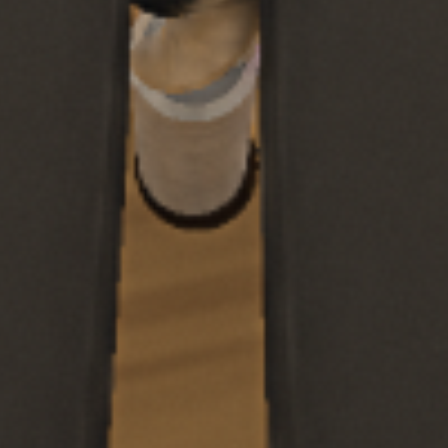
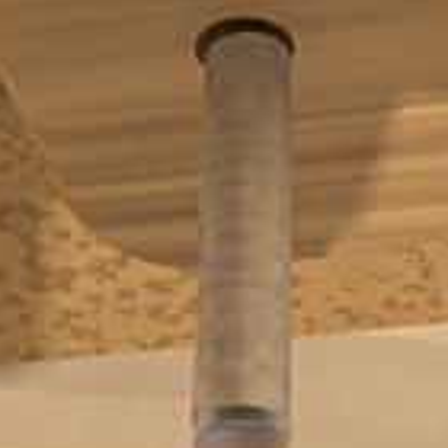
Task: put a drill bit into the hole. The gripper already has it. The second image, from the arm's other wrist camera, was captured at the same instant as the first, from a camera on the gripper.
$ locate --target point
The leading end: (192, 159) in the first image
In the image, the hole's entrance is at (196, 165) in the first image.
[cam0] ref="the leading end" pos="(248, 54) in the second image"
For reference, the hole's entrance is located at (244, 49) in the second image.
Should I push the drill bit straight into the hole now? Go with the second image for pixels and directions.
Yes. It's lined up and straight, so guide it straight in.
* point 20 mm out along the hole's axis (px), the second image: (240, 275)
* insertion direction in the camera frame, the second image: [0.02, -0.83, 0.56]
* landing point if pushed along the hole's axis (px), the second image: (248, 52)
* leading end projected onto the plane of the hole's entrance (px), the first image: (192, 159)
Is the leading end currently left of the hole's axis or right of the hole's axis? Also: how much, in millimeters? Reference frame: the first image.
0.3 mm left
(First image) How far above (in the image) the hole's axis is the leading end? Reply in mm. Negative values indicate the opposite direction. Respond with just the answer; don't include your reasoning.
0.3
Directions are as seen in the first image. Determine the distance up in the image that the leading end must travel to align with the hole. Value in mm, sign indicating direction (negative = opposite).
-0.3
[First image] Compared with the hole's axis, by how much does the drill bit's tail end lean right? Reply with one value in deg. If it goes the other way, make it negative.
0.0
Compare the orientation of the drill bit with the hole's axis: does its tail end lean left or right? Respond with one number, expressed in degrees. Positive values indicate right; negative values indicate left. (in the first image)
0.0
